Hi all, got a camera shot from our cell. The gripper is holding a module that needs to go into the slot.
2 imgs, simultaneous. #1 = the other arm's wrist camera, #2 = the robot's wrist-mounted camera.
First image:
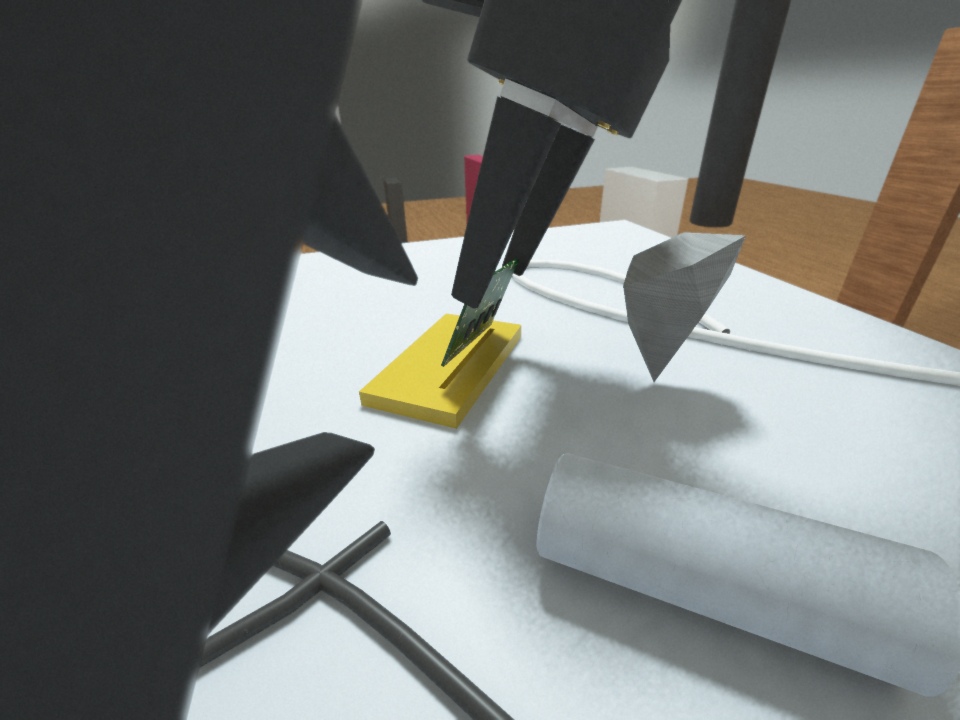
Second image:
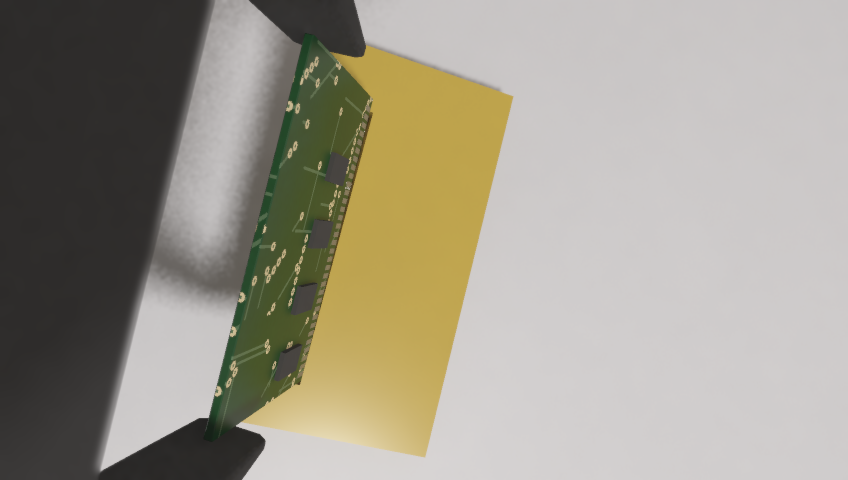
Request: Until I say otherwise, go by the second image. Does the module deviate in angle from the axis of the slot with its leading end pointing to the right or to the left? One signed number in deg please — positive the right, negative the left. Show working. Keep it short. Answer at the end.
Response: Leading end at [333, 240]
30 mm back along its center line: [288, 239]
If it were straight, that would be at [348, 233]
The difference has a component of 59.4 px to the left
At about 5.43 px/mm, that's 59.4 / 5.43 = 10.9 mm
Its rear end leans asin(10.9 / 30) = 21° that way, so its leading end points to the right
=> +21
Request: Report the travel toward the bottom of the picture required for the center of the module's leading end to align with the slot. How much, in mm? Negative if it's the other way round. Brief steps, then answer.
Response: Leading end at [333, 240], slot at [330, 243]
Gap along the axis ≈ 7.9 mm
Pushed straight in, it lands at [331, 241]
Its miss has a component of 2.4 px toward the top of the picture
Scale that way ≈ 4.0 px/mm
Offset = 2.4 / 4.0 = 0.6 mm
=> +0.6
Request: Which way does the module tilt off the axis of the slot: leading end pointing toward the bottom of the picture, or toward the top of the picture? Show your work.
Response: Leading end at [333, 240]
30 mm back along its center line: [288, 239]
If it were straight, that would be at [348, 233]
The difference has a component of 6.6 px toward the bottom of the picture
At about 5.35 px/mm, that's 6.6 / 5.35 = 1.2 mm
Its rear end leans asin(1.2 / 30) = 2° that way, so its leading end points toward the top of the picture
=> Up
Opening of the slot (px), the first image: [469, 355]
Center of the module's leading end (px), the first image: [469, 343]
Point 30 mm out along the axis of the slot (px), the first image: [467, 305]
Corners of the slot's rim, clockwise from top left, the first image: [489, 328], [495, 328], [444, 389], [438, 387]
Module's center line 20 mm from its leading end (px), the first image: [481, 311]
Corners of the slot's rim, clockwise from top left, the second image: [360, 108], [373, 112], [299, 385], [285, 382]
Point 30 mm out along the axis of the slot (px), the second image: [343, 238]
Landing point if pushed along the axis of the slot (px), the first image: [469, 355]
